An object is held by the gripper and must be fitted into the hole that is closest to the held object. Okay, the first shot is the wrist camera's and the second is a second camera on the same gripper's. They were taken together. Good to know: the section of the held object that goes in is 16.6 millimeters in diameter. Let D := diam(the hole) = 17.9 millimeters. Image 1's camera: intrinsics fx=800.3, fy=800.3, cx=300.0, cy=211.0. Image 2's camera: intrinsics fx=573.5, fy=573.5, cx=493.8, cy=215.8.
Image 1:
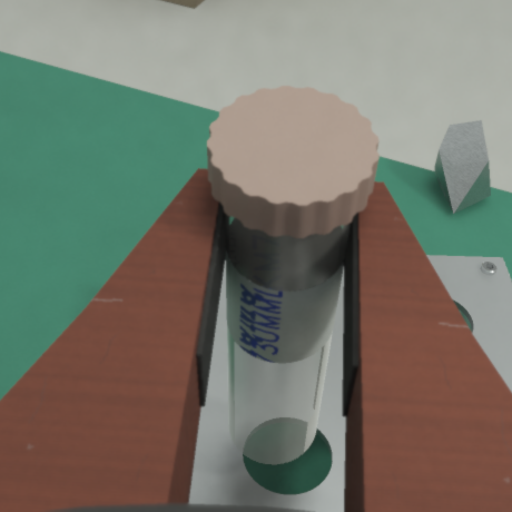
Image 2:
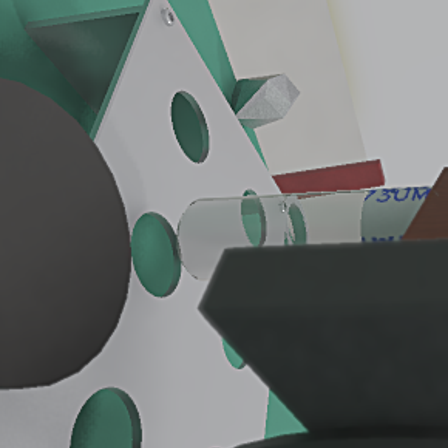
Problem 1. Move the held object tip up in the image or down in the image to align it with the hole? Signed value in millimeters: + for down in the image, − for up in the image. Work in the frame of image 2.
1.6

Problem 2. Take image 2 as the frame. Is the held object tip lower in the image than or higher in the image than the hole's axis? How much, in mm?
1.6 mm higher

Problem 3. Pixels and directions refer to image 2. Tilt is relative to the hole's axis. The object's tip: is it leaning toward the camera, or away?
away

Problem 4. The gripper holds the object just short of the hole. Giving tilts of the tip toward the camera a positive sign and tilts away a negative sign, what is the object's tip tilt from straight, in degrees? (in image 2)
-8°

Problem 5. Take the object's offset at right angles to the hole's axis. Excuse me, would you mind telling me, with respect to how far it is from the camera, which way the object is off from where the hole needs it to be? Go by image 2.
Too near the camera

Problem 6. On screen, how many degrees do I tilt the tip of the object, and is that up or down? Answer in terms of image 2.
6°, down

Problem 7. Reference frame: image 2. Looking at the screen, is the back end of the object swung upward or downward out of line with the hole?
downward
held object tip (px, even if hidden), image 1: (272, 424)
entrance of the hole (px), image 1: (287, 454)
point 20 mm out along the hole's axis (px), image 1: (297, 389)
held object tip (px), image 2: (201, 239)
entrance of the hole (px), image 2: (158, 254)
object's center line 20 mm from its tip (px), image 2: (296, 235)
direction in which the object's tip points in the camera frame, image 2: [-0.99, 0.04, 0.12]
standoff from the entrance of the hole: 11.0 mm
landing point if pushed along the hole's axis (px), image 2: (146, 248)
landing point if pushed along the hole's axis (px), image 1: (268, 458)

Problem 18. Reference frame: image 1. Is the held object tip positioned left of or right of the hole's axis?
left

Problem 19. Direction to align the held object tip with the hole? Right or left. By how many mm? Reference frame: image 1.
3.7 mm right

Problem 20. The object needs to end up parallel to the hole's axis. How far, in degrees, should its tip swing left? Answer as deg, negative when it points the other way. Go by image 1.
1
